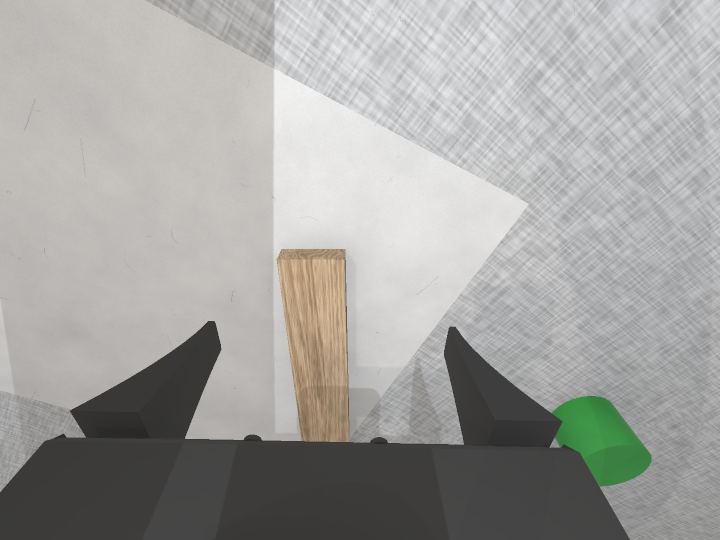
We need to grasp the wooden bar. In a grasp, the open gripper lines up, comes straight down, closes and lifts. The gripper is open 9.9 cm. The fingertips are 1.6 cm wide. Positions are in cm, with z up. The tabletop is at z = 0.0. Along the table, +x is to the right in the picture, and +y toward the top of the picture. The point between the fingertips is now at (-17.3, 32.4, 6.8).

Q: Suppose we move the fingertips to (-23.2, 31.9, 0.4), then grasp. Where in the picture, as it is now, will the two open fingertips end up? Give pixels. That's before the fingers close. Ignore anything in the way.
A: (161, 269) and (325, 273)

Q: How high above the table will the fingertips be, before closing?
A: 0.4 cm

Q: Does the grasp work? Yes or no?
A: No

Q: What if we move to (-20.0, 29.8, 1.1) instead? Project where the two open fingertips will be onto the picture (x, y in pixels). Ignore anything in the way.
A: (218, 304) and (377, 308)

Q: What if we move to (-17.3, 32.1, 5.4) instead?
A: (230, 317) and (439, 322)

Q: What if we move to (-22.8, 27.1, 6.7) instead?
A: (133, 410) and (325, 414)

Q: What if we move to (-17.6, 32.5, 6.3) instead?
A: (214, 323) and (436, 329)

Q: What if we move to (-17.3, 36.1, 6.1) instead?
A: (205, 251) and (454, 257)

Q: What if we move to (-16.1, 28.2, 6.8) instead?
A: (259, 398) and (458, 403)

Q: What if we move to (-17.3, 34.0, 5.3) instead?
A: (223, 284) and (443, 289)
